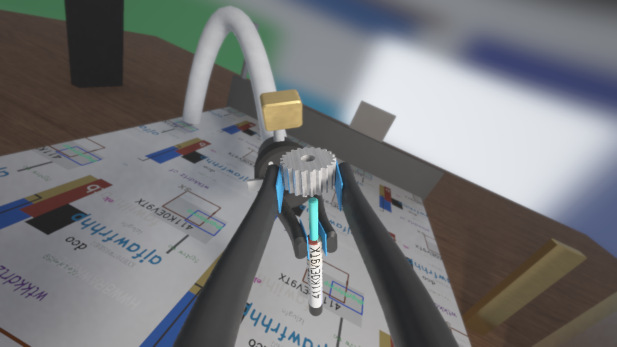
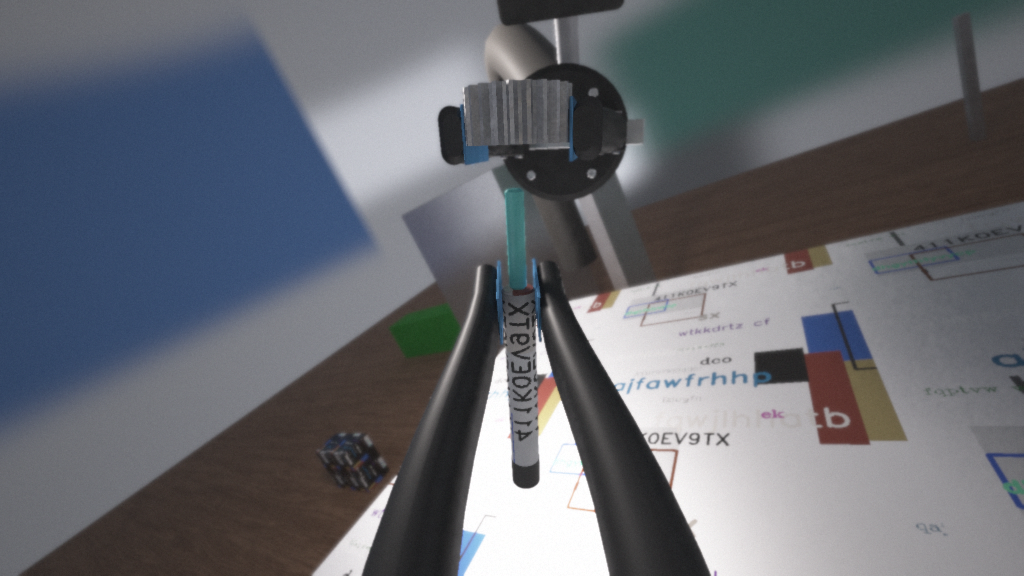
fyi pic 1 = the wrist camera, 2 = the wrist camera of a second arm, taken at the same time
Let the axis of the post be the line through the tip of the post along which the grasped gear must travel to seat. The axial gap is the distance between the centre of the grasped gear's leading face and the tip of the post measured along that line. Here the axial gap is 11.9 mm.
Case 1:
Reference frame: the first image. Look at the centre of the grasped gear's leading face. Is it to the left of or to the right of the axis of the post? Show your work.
Leading end at [309, 181], post at [312, 199]
Gap along the axis ≈ 11.9 mm
Pushed straight on, it lands at [309, 199]
Its miss has a component of 3.3 px to the left
Scale that way ≈ 1.77 px/mm
Offset = 3.3 / 1.77 = 1.9 mm
So: Left
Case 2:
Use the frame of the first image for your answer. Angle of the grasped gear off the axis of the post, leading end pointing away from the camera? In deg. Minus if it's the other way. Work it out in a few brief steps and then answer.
If it were straight, the grasped gear would be seen about 58° from end-on
It's seen about 58° from end-on
Its back end leans 58 - 58 = 0°
So: 0
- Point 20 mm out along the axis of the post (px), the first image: [312, 168]
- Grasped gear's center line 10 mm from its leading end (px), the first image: [308, 165]
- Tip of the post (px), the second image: [514, 188]
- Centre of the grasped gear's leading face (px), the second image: [518, 144]
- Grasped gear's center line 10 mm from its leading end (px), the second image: [517, 104]
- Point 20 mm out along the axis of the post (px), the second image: [510, 112]
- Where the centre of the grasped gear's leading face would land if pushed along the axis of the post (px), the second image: [520, 188]
